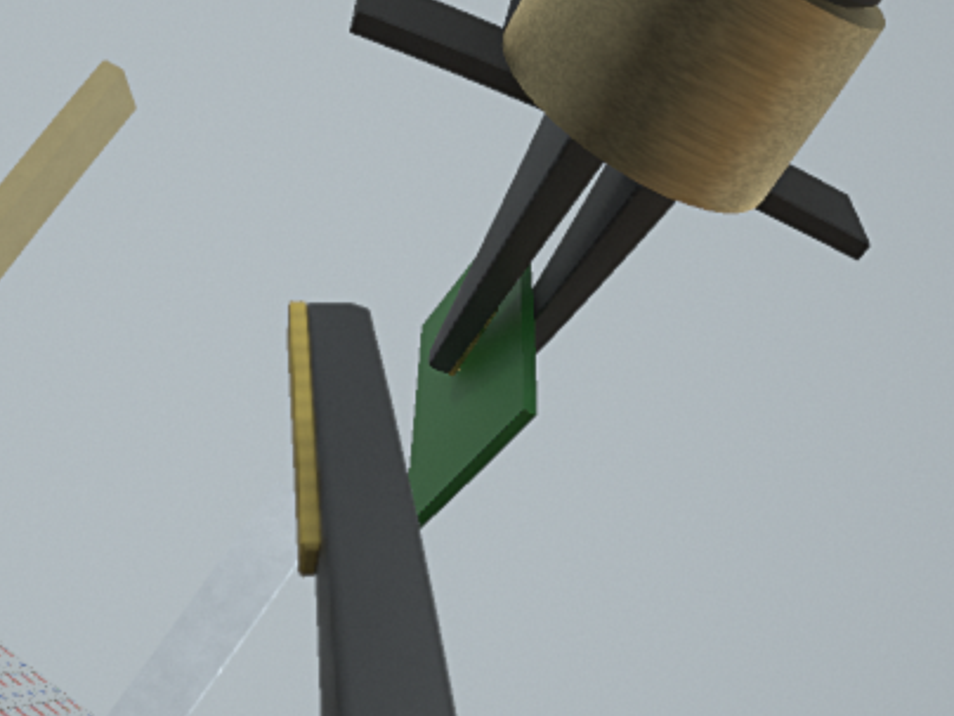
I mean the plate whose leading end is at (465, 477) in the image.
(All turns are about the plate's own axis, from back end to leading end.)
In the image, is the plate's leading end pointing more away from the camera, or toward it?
Toward
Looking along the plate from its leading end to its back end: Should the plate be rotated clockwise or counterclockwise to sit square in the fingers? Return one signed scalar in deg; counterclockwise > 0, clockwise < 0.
+5.8
